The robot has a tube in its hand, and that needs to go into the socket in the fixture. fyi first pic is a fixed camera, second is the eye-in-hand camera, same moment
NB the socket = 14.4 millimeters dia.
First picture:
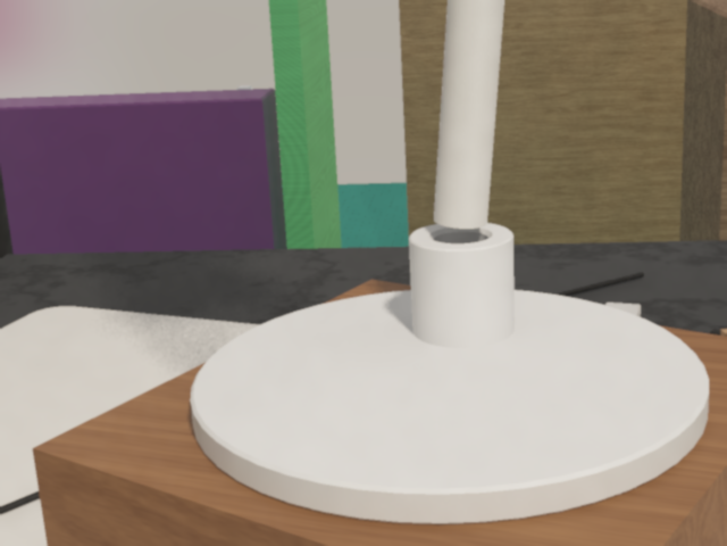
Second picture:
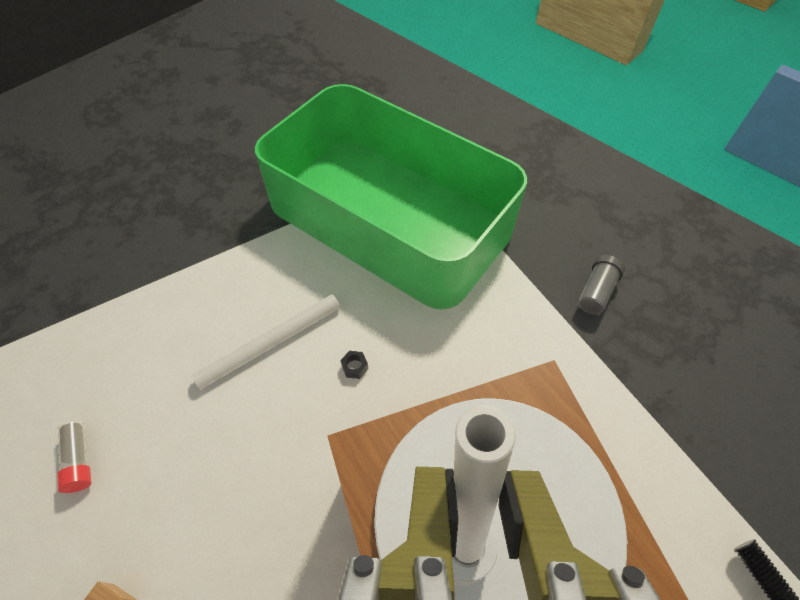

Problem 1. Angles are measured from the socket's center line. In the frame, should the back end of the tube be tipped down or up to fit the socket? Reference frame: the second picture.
down
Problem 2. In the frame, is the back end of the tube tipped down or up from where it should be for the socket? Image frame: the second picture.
up
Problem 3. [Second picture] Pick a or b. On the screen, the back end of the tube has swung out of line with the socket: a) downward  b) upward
b
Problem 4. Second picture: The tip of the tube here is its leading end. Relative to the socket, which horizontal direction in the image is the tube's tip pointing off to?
Right
